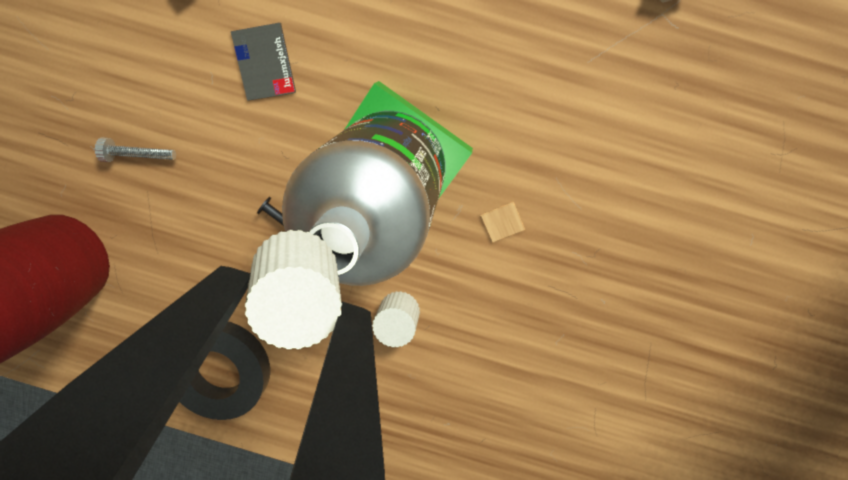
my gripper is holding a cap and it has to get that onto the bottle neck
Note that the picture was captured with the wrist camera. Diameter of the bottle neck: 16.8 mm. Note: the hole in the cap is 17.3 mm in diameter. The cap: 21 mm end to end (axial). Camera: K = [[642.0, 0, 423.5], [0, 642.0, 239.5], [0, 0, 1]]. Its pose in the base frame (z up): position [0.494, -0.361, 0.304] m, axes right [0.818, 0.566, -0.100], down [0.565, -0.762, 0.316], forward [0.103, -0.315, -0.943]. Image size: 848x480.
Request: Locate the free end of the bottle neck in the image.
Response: (331, 249)
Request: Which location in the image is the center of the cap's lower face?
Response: (294, 268)
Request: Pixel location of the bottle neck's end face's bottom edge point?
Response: (332, 276)
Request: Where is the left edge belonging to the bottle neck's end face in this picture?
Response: (303, 248)
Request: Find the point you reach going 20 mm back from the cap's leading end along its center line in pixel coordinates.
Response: (294, 307)
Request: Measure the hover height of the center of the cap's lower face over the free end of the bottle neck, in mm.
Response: 25.2 mm
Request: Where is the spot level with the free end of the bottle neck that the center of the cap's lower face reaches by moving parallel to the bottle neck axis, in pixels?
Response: (319, 237)
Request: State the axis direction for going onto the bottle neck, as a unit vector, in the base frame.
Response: [0.00, 0.00, -1.00]
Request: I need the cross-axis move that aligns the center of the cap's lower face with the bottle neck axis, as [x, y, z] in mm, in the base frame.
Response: [4.6, -1.2, 0.0]
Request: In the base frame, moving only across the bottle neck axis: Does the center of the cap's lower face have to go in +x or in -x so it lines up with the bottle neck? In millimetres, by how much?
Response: +x, 4.6 mm
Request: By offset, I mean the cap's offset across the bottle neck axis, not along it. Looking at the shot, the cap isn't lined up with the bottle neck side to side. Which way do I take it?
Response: Right
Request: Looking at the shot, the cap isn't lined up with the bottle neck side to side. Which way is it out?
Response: Left
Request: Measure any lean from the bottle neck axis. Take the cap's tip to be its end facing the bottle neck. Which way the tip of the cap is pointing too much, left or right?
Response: It points too much to the left.
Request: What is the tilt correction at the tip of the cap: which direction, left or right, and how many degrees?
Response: Right, 16°
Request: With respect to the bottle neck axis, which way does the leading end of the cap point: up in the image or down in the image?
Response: Up
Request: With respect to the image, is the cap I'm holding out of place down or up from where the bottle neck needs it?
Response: up
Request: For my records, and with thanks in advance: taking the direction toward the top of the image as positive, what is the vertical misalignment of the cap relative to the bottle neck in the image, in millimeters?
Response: +3.6 mm
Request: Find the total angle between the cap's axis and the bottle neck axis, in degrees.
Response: 17 degrees
